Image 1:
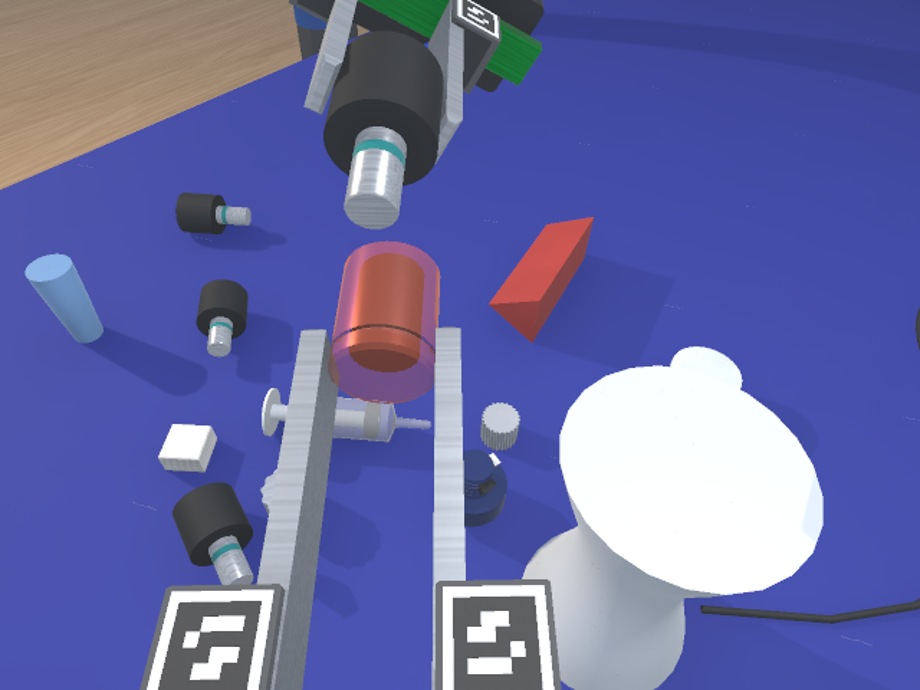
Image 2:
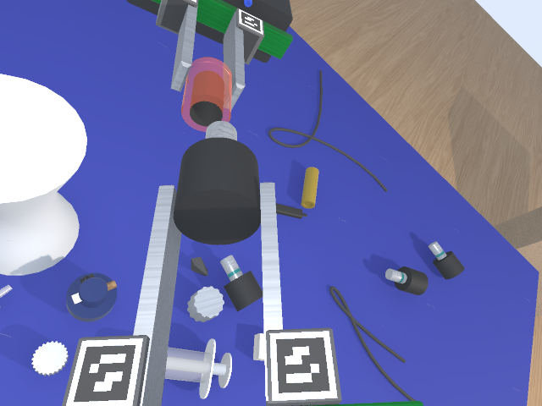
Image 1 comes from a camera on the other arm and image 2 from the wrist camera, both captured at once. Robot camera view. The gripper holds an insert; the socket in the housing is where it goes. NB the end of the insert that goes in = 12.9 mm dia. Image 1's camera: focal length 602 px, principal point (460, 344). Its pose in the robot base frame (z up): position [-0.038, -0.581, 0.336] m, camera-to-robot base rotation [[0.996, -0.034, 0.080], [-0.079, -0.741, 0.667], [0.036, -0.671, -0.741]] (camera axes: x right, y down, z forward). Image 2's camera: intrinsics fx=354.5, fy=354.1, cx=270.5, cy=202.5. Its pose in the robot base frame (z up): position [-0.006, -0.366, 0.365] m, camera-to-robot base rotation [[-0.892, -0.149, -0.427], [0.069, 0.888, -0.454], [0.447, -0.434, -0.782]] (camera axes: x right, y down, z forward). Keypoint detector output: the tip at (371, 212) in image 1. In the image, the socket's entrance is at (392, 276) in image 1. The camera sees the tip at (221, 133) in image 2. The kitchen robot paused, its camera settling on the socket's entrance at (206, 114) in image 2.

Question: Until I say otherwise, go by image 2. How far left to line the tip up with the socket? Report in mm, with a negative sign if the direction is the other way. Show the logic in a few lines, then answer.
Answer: Tip at (221, 133), socket at (206, 114)
Gap along the axis ≈ 14.8 mm
Pushed straight in, it lands at (222, 109)
Its miss has a component of 16.2 px right
Scale that way ≈ 2.28 px/mm
Offset = 16.2 / 2.28 = 7.1 mm
Answer: +7.1

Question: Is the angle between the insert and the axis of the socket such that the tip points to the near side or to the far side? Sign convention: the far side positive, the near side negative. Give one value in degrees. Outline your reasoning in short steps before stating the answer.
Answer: If it were straight, the insert would be seen about 44° from end-on
It's seen about 37° from end-on
Its rear end leans 44 - 37 = 7° to the near side, so its tip points to the far side
Answer: +7

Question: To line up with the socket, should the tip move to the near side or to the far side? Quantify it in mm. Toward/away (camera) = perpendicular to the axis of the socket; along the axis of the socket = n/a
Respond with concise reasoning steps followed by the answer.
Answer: Image 2: tip at (221, 133), socket at (206, 114)
Image 1: tip at (371, 212), socket at (392, 276)
Let g be the gap along the axis, d the offset away from image 2's camera, and s the offset to the right in image 2
s ≈ 7.1 mm
In image 2 it looks 6.7 mm out along the axis: 0.67 g + 0.74 d - 0.02 s = 6.7
In image 1 it looks 14.3 mm out along the axis: 0.74 g - 0.67 d + 0.1 s = 14.3
Solving: g = 14.7 mm, d = -4.1 mm
Answer: 4.1 mm to the far side
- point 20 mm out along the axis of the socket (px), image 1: (398, 216)
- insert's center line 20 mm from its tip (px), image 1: (380, 151)
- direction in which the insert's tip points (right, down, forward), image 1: [-0.04, 0.87, -0.48]
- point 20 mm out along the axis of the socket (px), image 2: (203, 146)
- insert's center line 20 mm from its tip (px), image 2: (220, 164)
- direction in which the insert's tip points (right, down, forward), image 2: [-0.07, -0.74, 0.67]
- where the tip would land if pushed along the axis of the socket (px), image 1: (364, 257)
